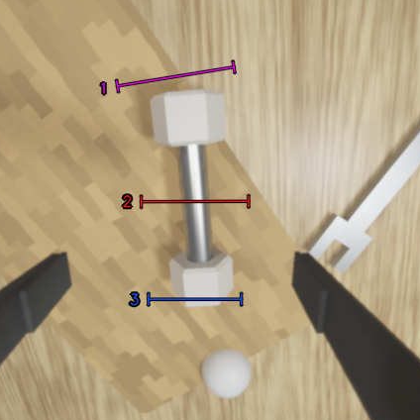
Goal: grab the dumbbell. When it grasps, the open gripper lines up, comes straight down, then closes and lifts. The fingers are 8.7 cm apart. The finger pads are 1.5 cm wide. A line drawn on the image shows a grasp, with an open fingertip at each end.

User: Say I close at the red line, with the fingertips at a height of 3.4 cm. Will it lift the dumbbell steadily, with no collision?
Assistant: No.
